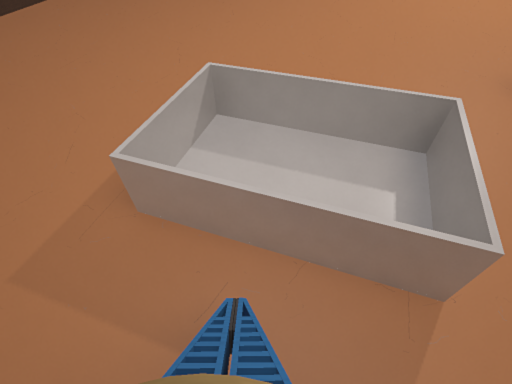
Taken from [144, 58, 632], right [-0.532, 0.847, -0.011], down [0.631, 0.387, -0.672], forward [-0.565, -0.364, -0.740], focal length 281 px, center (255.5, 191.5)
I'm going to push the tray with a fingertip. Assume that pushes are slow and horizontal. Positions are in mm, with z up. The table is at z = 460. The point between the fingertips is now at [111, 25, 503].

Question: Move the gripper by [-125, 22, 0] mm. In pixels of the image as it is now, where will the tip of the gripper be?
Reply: [369, 165]

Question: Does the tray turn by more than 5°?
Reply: Yes
